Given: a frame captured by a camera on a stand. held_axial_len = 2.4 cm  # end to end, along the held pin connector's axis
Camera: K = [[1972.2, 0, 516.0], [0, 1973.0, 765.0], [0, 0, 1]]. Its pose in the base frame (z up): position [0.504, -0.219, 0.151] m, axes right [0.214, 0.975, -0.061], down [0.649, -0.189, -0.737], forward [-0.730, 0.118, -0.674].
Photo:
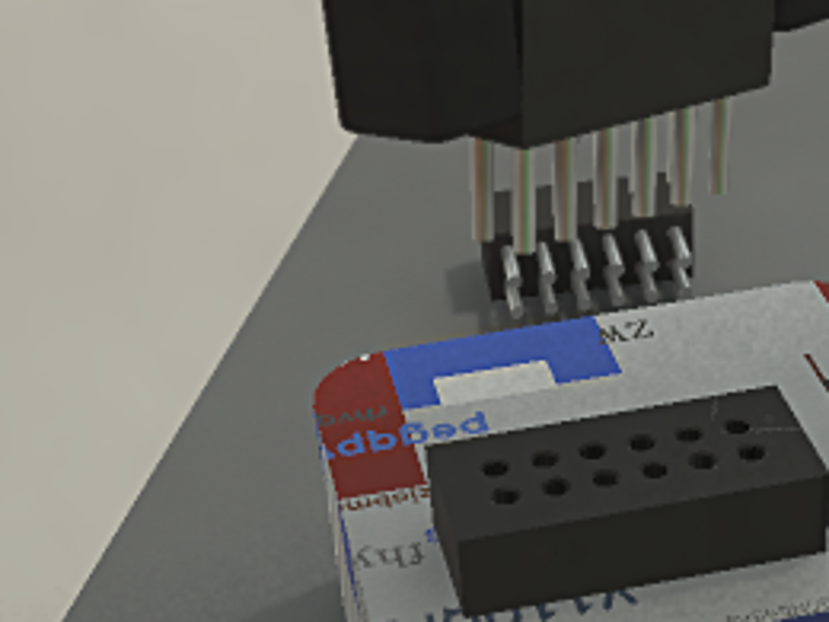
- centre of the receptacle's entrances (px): (623, 459)
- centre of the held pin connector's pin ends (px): (604, 214)
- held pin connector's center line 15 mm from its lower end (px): (607, 40)
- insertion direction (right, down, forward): [0.06, 0.74, 0.67]
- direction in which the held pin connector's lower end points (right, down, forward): [0.00, 0.85, 0.53]
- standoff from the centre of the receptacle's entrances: 28.1 mm
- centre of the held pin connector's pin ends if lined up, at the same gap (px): (615, 200)
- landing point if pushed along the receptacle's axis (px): (613, 473)
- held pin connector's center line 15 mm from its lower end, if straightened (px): (598, 51)

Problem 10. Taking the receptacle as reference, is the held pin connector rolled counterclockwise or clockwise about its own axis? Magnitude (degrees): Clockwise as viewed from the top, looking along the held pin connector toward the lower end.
counterclockwise, 32°

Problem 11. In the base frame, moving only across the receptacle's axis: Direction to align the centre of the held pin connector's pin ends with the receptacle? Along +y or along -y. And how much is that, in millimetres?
+y, 1.6 mm

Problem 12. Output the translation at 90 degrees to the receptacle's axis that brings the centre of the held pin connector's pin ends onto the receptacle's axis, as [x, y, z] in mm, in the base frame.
[-2.1, 1.6, 0.0]

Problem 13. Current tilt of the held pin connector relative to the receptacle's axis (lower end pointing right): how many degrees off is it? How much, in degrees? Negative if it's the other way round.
-3

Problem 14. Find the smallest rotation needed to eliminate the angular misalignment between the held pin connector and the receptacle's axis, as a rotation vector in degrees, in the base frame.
[5, 10, 0]

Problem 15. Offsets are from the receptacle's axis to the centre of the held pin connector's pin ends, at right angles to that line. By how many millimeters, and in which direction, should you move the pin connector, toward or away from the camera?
2.4 mm away from the camera

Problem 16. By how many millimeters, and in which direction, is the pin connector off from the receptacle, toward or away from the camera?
2.4 mm toward the camera

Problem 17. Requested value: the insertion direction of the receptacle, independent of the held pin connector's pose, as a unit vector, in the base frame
[0.00, 0.00, -1.00]

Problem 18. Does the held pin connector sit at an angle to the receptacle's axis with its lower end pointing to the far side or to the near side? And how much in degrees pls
near side, 11°
